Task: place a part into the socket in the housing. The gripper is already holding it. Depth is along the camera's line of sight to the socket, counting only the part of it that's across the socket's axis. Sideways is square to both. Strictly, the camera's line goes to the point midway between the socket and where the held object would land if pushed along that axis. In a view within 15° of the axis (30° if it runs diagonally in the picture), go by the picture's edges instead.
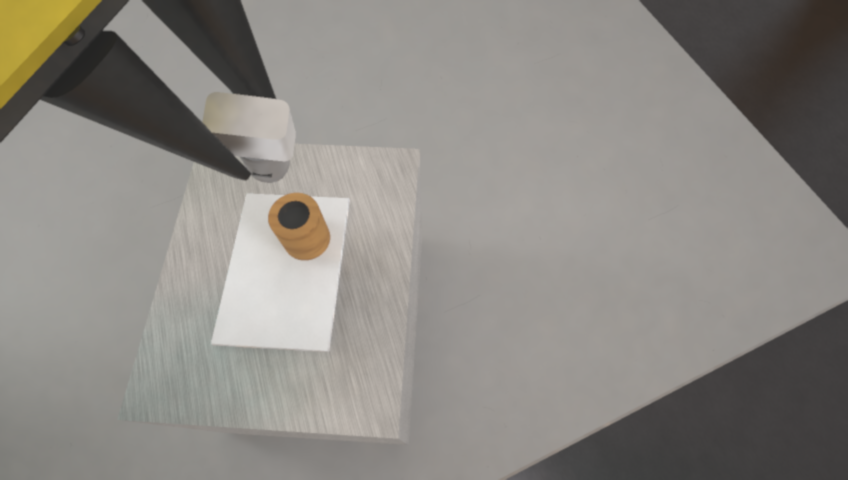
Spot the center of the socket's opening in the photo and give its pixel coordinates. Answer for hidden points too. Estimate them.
(293, 214)
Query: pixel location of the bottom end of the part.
(270, 167)
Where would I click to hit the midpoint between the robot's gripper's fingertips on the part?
(260, 151)
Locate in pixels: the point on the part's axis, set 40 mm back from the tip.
(250, 124)
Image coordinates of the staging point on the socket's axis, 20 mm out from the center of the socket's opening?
(281, 193)
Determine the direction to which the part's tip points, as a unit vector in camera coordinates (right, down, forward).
[-0.14, 0.19, 0.97]
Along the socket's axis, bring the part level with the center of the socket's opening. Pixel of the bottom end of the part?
(293, 209)
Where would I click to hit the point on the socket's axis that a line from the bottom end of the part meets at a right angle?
(271, 173)
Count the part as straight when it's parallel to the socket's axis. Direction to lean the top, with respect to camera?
Away from the camera.
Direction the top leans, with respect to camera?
Toward the camera.
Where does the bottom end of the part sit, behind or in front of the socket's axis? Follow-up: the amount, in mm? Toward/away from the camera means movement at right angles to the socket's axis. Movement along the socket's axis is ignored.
Behind, 2.6 mm
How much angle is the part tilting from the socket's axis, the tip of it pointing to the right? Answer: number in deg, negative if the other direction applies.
-1.3
